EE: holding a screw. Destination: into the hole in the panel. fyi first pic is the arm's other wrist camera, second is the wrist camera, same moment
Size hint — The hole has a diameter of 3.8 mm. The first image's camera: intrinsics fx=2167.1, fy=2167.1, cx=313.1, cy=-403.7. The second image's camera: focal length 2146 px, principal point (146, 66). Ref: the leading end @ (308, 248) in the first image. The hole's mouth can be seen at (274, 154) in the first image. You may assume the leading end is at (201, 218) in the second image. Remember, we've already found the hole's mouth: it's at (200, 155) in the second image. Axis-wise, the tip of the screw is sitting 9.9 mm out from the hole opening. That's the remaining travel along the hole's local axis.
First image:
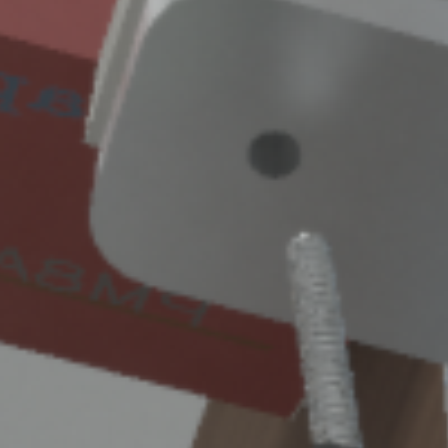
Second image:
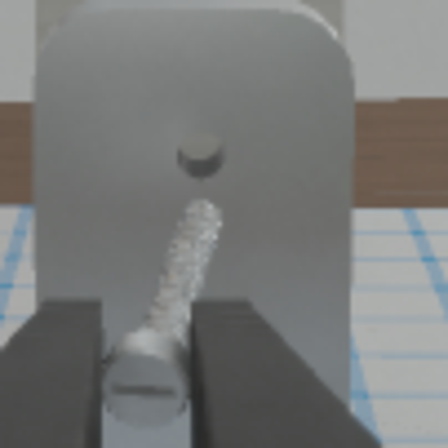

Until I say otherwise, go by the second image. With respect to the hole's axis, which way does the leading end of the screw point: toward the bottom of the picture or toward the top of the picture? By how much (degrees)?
Up, 10 degrees
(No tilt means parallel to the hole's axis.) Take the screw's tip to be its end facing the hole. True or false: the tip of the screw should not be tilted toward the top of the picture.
True
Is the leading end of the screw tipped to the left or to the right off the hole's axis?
Right
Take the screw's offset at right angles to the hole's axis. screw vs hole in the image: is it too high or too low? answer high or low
low
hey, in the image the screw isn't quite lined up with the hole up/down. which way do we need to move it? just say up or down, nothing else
up
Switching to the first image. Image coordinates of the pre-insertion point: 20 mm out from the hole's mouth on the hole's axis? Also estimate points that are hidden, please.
(269, 332)
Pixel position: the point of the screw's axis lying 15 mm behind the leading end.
(336, 436)
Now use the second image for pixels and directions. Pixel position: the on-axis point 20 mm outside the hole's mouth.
(208, 218)
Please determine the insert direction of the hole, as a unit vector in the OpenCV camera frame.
[0.00, -0.18, 0.98]
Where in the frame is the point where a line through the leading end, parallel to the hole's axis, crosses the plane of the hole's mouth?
(198, 187)
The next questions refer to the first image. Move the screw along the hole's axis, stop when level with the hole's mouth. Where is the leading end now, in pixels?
(308, 166)
